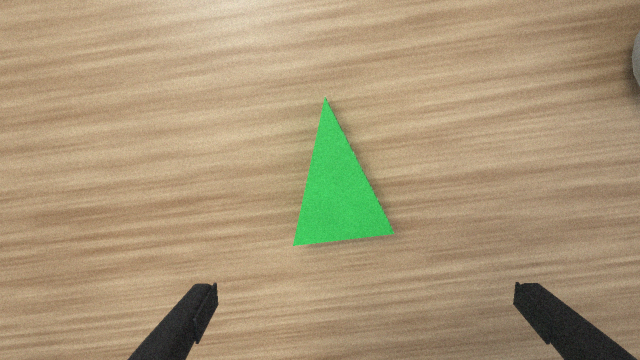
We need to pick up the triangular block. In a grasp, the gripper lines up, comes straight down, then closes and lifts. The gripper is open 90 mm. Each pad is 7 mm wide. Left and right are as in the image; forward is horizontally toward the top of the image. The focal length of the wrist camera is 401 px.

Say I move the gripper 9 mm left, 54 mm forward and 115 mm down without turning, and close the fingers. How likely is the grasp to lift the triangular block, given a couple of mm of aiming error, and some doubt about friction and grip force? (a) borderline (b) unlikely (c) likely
c
